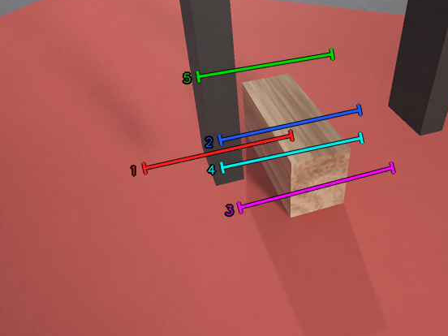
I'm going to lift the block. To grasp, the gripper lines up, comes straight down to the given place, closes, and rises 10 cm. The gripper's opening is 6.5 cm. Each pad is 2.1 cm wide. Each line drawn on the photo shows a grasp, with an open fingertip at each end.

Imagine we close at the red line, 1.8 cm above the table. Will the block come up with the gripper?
No
